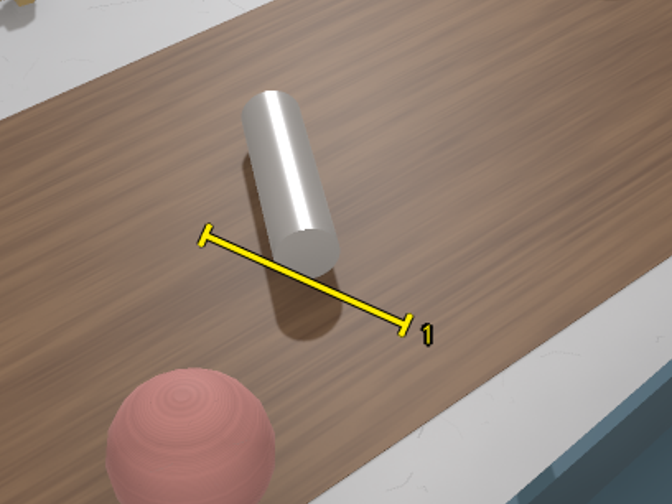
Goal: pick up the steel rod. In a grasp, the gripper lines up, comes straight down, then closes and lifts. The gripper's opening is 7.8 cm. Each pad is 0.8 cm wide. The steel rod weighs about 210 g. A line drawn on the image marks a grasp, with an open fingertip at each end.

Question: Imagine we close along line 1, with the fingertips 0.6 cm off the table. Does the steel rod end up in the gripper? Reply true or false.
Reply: false
